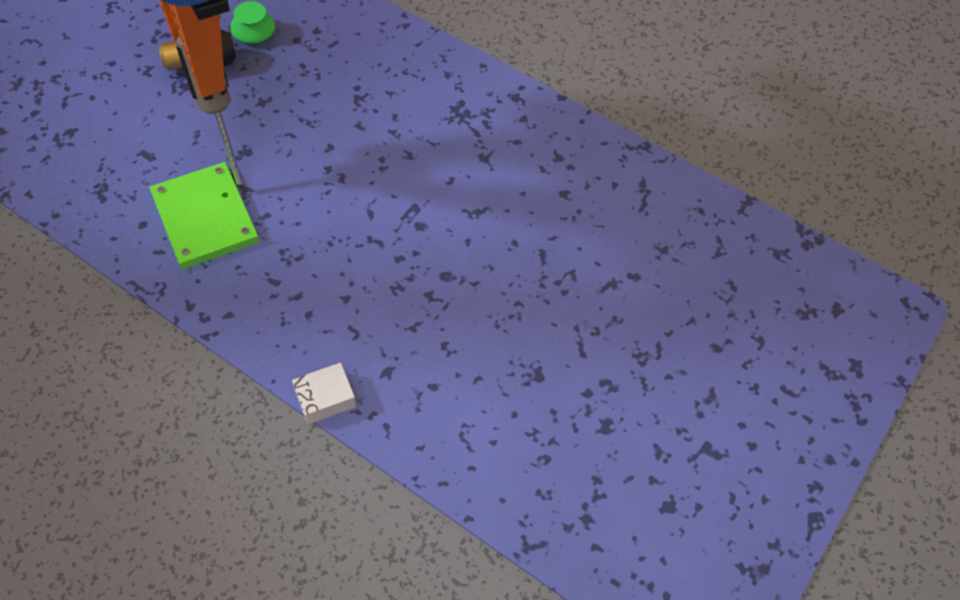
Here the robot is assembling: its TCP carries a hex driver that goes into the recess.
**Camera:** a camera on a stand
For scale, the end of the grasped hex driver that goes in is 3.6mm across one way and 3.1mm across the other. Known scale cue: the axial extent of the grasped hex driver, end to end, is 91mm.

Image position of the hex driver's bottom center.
[239, 183]
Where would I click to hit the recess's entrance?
[225, 195]
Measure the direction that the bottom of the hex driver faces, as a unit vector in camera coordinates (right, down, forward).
[0.12, 0.78, 0.61]
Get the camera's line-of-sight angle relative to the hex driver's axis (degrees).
62°
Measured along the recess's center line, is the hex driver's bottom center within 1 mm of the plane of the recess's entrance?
yes
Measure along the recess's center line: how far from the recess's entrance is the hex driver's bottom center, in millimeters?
0.7 mm
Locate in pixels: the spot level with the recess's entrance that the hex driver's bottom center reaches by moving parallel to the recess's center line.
[240, 184]
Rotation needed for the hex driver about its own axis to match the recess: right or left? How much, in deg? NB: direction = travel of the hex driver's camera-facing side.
Unclear from this view: somewhere between 25° left and 22° right. I'd look again from closer, or from another side.
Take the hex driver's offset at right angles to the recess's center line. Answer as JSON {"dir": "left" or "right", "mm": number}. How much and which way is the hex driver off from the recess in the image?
{"dir": "right", "mm": 9.7}
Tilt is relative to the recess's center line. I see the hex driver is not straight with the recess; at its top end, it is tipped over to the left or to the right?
It is tipped to the left.
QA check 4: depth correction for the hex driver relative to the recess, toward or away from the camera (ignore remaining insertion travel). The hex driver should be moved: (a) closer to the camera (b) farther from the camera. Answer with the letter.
a
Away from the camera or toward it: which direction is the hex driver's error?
Away from the camera.
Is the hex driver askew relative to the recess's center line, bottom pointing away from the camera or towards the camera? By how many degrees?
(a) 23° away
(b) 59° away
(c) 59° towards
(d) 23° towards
d
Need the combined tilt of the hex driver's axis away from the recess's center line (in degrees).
23°
